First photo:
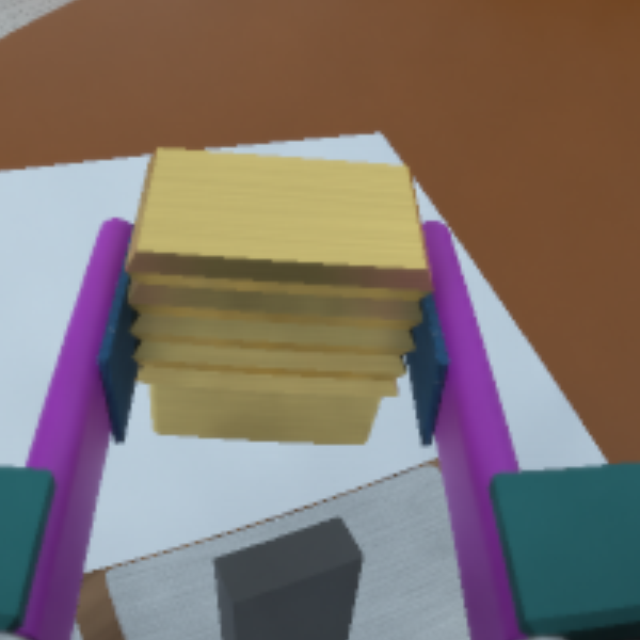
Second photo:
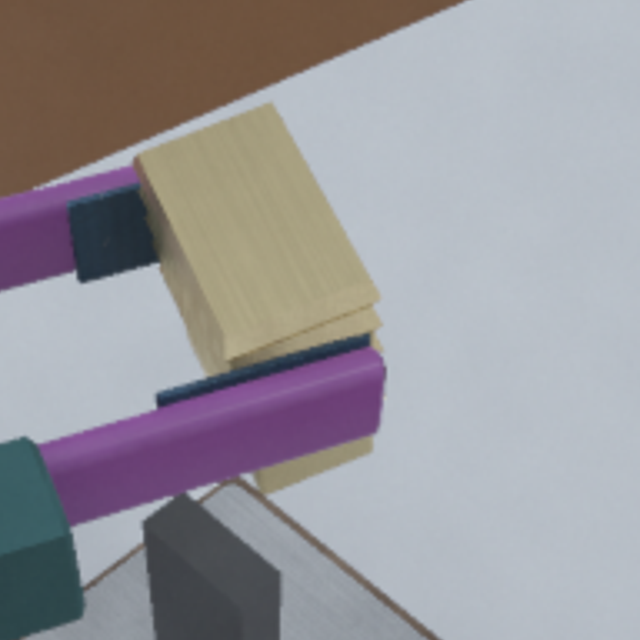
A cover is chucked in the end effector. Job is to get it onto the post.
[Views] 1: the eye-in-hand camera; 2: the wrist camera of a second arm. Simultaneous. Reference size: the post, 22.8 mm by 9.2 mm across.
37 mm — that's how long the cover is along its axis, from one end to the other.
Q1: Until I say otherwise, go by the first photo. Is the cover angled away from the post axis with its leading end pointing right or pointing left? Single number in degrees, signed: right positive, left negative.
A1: -4
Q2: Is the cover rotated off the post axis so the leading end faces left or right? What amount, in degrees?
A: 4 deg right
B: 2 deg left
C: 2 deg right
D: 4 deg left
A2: D
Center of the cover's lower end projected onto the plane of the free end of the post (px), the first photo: [262, 496]
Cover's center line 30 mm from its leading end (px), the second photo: [255, 253]
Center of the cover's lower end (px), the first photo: [261, 393]
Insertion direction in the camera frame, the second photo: [0.01, 0.52, 0.85]
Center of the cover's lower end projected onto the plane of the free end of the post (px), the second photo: [276, 502]
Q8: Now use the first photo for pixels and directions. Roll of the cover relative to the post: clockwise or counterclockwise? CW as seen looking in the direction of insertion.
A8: Clockwise
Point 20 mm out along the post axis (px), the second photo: [207, 466]
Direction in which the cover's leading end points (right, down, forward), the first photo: [-0.08, 0.76, 0.65]
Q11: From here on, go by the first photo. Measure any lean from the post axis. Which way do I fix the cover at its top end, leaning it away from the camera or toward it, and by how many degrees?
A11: Away from the camera, 8°
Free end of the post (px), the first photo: [288, 558]
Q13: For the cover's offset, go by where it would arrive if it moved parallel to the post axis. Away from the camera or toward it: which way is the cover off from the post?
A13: away
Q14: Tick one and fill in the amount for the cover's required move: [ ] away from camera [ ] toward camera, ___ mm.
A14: Toward camera, 12.8 mm
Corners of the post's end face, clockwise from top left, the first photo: [212, 558], [340, 515], [364, 556], [232, 603]
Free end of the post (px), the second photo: [210, 547]
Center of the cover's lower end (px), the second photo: [278, 391]
